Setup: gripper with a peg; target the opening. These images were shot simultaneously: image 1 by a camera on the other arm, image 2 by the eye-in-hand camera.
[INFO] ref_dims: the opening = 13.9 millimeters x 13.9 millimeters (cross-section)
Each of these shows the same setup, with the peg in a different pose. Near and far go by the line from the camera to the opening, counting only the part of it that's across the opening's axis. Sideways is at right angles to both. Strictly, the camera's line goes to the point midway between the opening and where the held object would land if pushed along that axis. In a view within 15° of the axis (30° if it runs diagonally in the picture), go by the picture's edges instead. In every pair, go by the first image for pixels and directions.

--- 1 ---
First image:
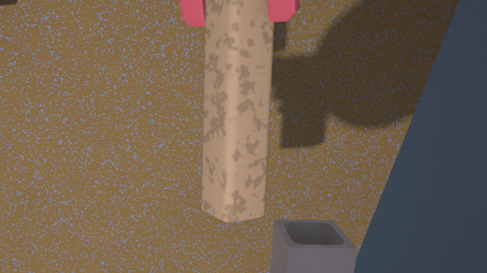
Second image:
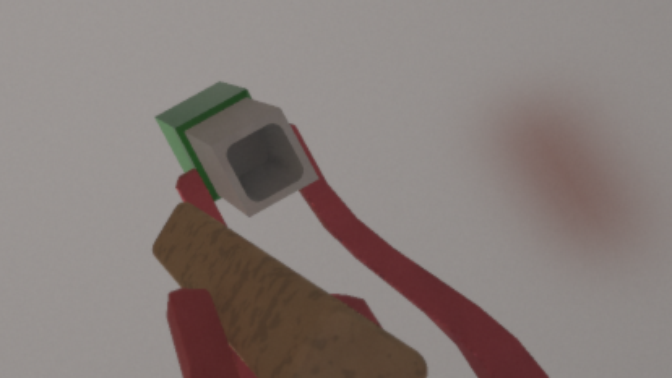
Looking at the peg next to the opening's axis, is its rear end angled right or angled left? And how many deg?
left, 1.4°

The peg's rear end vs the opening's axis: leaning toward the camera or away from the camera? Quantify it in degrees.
away, 5.1°

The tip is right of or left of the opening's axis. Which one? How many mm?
left, 21.4 mm

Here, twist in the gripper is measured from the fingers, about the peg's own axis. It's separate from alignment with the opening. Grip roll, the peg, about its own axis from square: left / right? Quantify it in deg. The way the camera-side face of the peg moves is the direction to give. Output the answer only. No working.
left, 30.5°

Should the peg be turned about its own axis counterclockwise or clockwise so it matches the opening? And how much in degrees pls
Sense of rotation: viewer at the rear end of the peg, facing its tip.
clockwise, 29.3°

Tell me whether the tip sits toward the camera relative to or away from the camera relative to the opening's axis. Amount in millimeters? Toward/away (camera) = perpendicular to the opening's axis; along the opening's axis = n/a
toward, 10.1 mm
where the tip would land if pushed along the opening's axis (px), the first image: [231, 239]
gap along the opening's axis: 7.6 mm

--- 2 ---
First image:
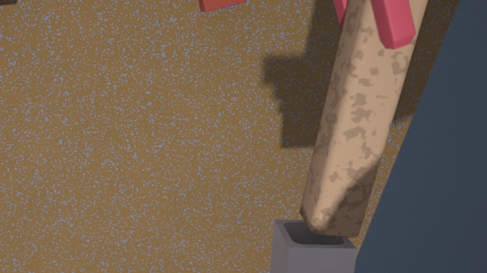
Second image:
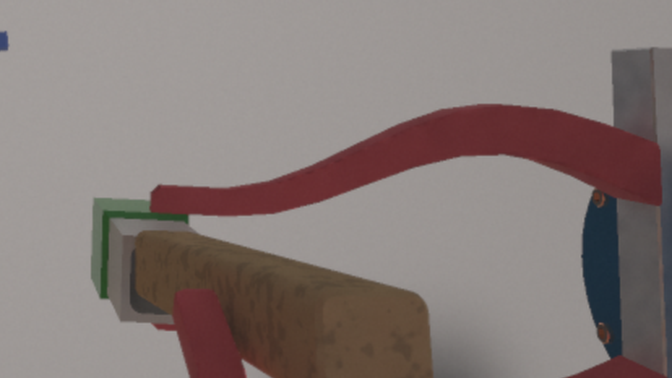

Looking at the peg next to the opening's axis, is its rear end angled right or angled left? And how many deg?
right, 6.8°

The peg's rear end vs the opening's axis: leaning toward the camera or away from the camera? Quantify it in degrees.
toward, 3.2°

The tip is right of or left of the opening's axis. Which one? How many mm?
right, 3.6 mm

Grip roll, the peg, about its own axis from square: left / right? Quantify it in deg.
right, 0.2°

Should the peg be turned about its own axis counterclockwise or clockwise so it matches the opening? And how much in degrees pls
clockwise, 0.7°
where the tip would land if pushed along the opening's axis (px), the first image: [326, 233]
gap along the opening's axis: 2.6 mm

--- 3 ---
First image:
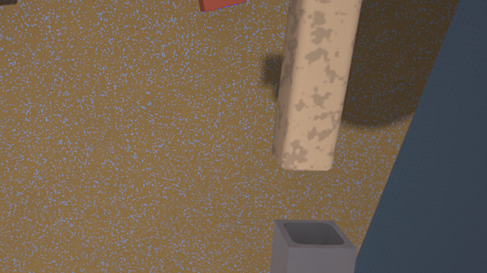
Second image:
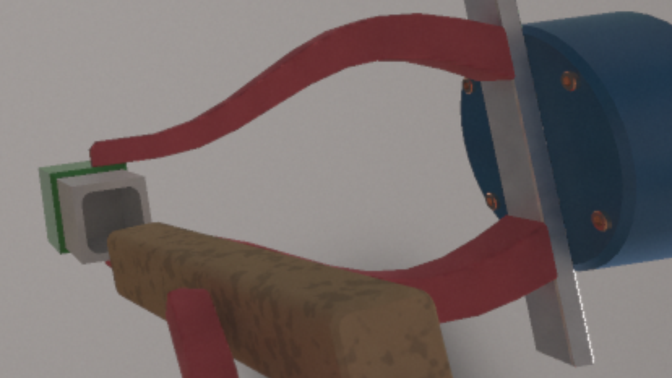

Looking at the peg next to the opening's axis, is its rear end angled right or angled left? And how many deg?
right, 2.9°

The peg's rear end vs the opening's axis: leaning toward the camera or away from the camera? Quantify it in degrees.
toward, 5.1°

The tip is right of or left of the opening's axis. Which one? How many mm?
left, 4.9 mm

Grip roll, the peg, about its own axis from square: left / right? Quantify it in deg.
right, 12.4°

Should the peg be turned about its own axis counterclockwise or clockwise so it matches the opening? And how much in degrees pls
clockwise, 2.8°

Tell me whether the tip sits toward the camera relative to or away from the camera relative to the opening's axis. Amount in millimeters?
toward, 1.9 mm
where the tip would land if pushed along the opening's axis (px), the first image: [293, 233]
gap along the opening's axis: 20.9 mm
